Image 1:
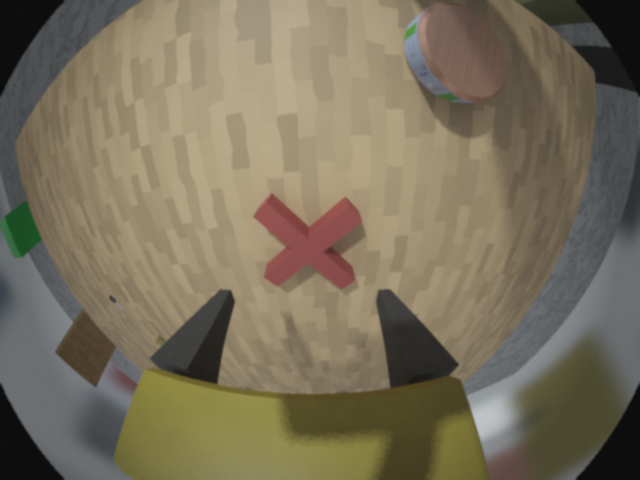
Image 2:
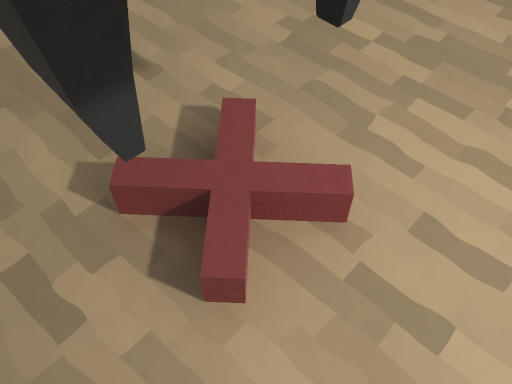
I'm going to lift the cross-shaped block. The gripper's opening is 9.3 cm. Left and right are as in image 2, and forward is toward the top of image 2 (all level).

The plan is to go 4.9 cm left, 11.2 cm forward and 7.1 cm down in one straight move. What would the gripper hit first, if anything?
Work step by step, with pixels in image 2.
Path of the gripper's tip: [242, 74] to [166, 50]
Height above the table: 8.3 cm to 1.2 cm
Nothing is in the way.
Answer: Nothing
